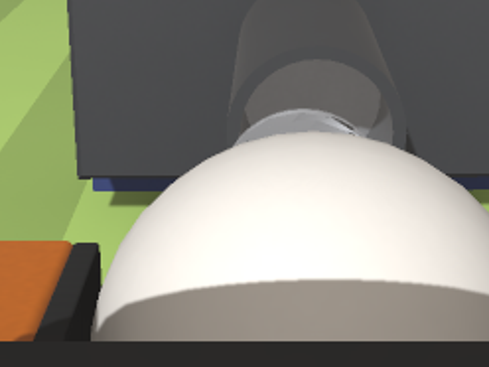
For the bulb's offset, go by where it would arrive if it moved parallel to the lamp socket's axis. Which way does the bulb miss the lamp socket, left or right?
left
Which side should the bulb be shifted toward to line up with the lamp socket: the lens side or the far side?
the far side
